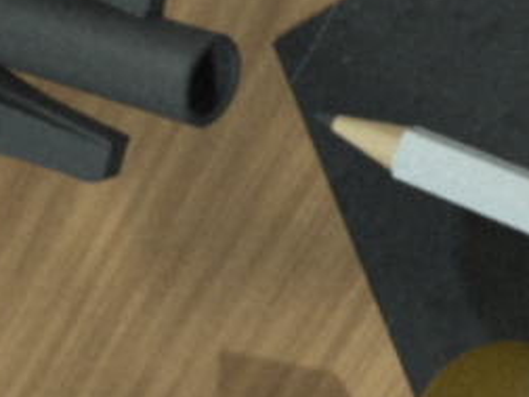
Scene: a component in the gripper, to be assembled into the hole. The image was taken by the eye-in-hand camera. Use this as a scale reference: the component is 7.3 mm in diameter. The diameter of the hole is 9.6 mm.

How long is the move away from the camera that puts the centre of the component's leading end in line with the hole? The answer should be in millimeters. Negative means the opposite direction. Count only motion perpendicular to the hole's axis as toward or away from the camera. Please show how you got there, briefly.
Leading end at x=315, y=114, hole at x=213, y=81
Gap along the axis ≈ 13.7 mm
Pushed straight in, it lands at x=230, y=88
Its miss has a component of 18.3 px away from the camera
Scale that way ≈ 4.03 px/mm
Offset = 18.3 / 4.03 = 4.5 mm
Final answer: -4.5
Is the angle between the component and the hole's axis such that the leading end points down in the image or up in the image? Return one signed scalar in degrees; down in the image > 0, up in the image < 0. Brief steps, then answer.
Leading end at x=315, y=114
30 mm back along its center line: x=516, y=196
If it were straight, that would be at x=521, y=175
The difference has a component of 21.1 px down in the image
At about 8.15 px/mm, that's 21.1 / 8.15 = 2.6 mm
Its tail end leans asin(2.6 / 30) = 5° that way, so its leading end points up in the image
Final answer: -5
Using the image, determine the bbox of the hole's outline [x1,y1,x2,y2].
[191, 47, 234, 116]
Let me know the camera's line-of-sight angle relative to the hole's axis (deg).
57°
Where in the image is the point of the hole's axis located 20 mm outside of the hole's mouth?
x=341, y=119
